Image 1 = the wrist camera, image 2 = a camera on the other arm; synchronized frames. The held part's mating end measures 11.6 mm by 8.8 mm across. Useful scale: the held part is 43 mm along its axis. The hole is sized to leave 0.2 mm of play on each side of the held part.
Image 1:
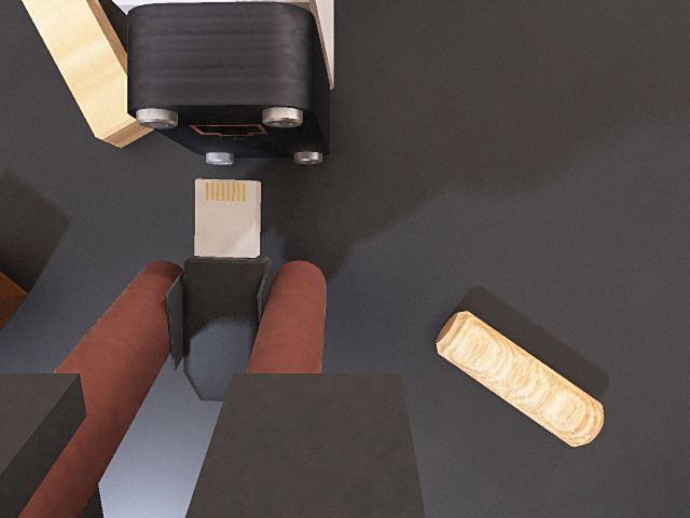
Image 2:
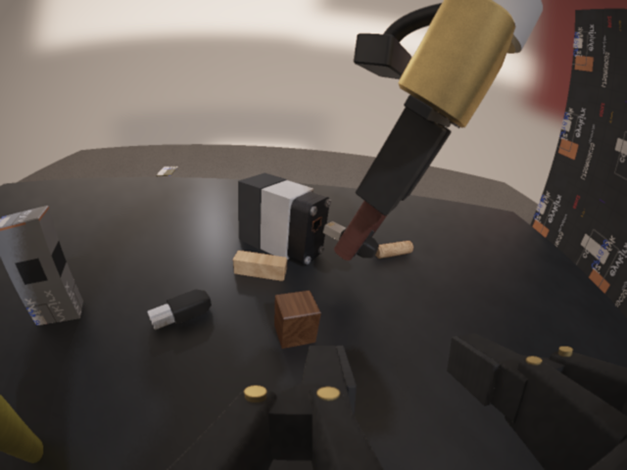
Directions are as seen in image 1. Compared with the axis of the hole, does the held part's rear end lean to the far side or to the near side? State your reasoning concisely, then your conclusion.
Tip at [229, 180]
30 mm back along its center line: [227, 330]
If it were straight, that would be at [229, 333]
The difference has a component of 1.9 px to the far side
At about 0.64 px/mm, that's 1.9 / 0.64 = 3.0 mm
Its rear end leans asin(3.0 / 30) = 6° that way, so its tip points to the near side
Answer: Far side
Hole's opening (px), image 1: [229, 129]
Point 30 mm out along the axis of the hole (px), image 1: [230, 282]
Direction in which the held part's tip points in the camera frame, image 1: [0.03, -0.99, -0.10]
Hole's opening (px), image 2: [316, 223]
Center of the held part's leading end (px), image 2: [327, 226]
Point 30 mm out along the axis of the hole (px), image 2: [349, 236]
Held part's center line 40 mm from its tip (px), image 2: [371, 249]
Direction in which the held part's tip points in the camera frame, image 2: [-0.80, -0.44, 0.41]
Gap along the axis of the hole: 10.0 mm
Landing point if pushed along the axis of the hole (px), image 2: [317, 222]
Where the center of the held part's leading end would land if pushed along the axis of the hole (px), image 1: [228, 128]
